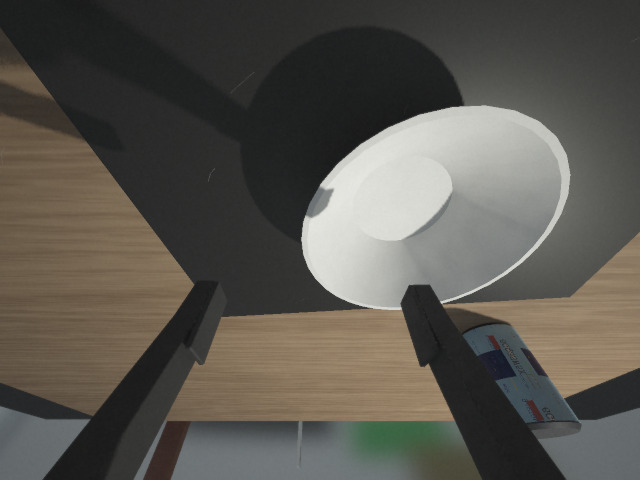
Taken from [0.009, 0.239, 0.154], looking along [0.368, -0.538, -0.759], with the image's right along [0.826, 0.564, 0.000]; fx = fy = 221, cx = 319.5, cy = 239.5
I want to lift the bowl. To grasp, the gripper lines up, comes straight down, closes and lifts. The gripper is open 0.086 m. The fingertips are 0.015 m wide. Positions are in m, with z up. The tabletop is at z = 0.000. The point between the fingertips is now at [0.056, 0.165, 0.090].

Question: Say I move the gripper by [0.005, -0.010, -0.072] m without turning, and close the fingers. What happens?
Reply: It swings in the fingers, since they grip too far from its center of mass.

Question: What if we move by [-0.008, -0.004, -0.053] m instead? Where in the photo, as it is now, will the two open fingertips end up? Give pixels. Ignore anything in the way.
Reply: [236, 222] and [368, 226]

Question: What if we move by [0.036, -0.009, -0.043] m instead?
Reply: [290, 264] and [412, 267]

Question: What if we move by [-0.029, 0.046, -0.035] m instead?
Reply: [220, 148] and [416, 154]

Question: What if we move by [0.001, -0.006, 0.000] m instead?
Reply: [223, 297] and [397, 300]

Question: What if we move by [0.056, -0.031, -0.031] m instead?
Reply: [297, 303] and [411, 305]

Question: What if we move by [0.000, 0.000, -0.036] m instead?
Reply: [244, 240] and [386, 243]

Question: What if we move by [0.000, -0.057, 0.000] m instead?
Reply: [193, 337] and [333, 339]

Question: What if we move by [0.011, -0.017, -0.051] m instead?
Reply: [255, 249] and [375, 252]
